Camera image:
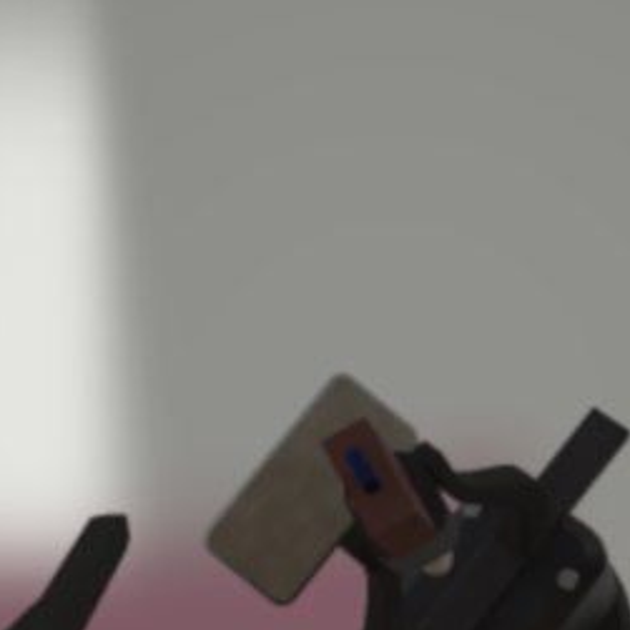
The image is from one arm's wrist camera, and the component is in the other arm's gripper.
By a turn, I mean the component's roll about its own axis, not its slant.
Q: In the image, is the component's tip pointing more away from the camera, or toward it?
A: Toward
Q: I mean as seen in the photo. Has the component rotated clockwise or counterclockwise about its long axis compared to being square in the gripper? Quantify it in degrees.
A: Clockwise, 22.4 deg
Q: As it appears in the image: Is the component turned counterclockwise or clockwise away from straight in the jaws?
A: Clockwise
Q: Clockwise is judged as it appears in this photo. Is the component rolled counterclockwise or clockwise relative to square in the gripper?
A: Clockwise
